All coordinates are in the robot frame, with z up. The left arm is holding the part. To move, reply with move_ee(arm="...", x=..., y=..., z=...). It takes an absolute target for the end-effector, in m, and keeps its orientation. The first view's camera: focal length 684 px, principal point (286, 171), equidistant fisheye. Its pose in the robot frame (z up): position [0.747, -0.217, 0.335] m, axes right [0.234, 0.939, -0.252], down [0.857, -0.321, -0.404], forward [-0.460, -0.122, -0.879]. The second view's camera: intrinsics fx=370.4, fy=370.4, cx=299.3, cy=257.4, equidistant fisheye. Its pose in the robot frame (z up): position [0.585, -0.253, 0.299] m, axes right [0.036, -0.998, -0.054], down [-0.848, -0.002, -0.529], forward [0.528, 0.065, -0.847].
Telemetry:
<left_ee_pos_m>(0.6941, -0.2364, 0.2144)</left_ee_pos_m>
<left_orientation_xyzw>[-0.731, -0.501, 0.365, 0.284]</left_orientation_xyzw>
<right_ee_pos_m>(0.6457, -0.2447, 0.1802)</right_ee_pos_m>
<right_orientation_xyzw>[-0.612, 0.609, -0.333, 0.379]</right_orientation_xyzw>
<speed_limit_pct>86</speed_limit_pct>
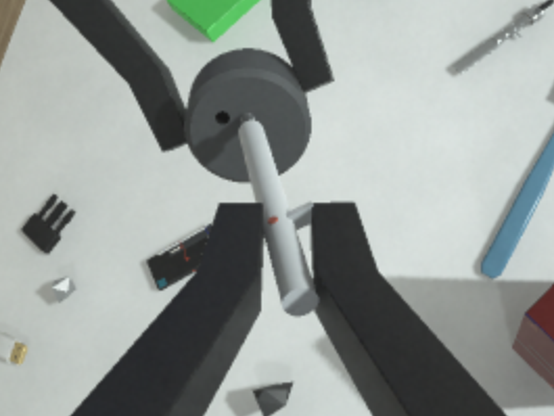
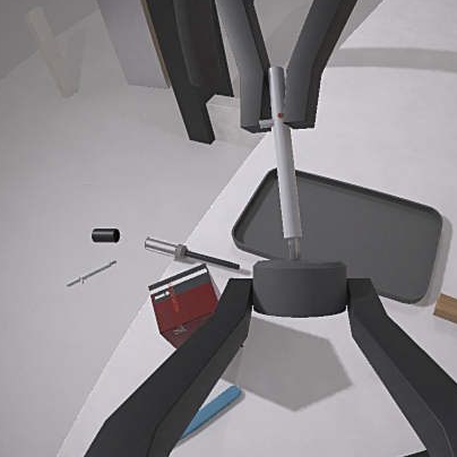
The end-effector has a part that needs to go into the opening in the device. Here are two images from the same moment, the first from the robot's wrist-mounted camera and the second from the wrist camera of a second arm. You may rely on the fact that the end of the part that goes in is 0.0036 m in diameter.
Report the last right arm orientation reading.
[-0.612, 0.609, -0.333, 0.379]
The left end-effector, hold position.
move_ee(arm="left", x=0.6941, y=-0.2364, z=0.2144)
